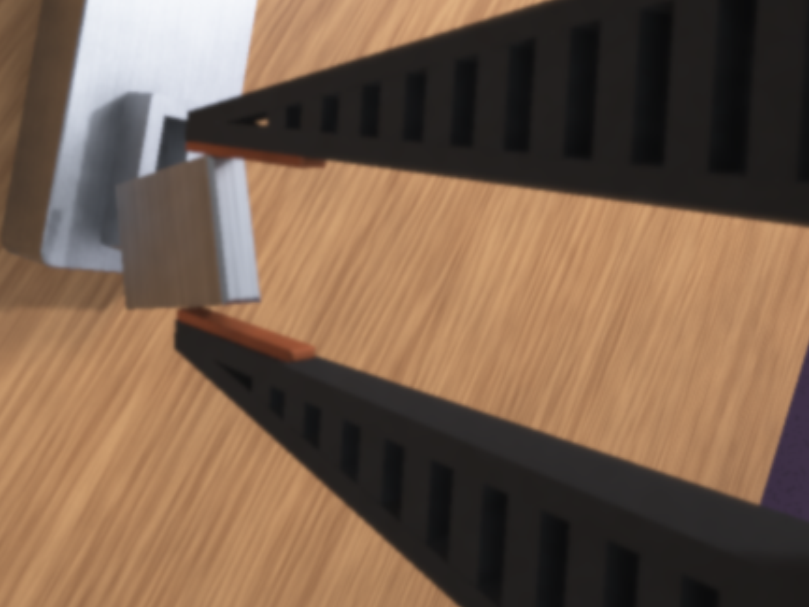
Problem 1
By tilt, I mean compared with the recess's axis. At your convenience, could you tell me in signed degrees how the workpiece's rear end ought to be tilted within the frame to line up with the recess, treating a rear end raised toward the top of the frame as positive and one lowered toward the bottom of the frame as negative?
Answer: -12.4°
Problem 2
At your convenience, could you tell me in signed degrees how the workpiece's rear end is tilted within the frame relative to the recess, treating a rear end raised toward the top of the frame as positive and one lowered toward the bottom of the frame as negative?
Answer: +12.4°
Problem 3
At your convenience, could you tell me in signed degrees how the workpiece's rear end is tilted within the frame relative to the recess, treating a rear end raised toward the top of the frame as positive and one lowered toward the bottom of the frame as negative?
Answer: +12.4°
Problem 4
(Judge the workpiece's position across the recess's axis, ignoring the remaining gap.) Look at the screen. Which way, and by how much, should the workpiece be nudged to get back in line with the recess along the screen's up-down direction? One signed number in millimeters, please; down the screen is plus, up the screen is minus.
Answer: -13.8 mm
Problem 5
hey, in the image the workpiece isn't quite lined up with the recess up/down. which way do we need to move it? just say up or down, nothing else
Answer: up
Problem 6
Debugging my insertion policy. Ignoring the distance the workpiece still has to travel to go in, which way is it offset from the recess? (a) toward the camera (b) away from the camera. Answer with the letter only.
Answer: a
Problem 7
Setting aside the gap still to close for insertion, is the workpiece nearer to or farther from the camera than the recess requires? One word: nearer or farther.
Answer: nearer
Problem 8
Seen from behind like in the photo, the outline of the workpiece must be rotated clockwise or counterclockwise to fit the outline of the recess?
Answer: clockwise
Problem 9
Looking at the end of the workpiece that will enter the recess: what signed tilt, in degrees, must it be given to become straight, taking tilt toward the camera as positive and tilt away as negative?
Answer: 15.9°
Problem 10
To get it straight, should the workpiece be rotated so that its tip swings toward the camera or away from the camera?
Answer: Toward the camera
